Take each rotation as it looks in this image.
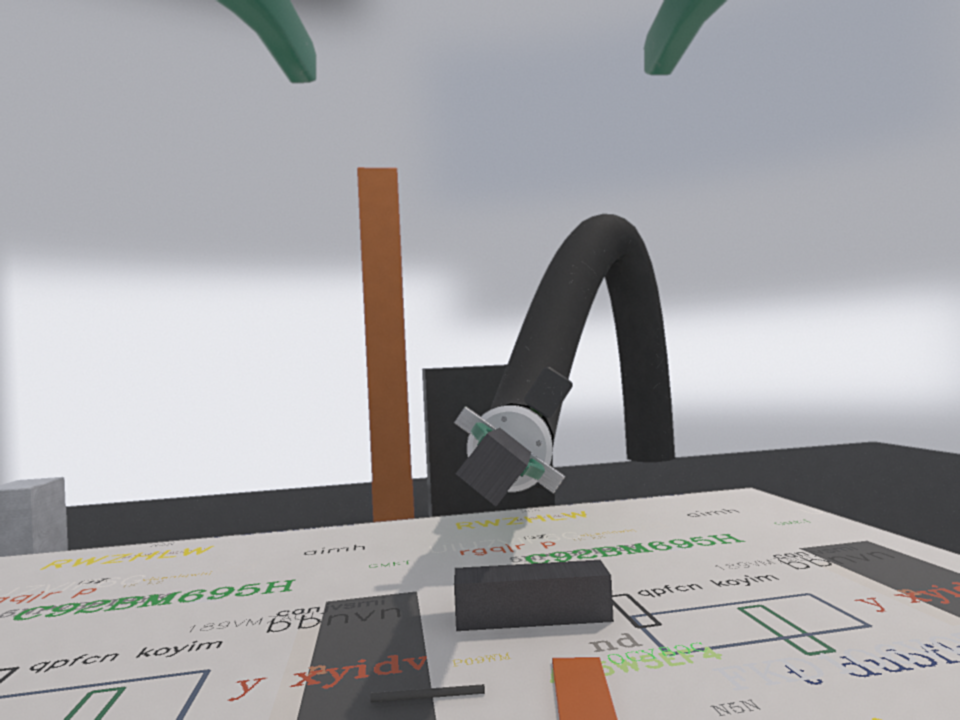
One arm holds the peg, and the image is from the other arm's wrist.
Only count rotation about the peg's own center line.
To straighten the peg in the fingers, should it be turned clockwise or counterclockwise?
counterclockwise
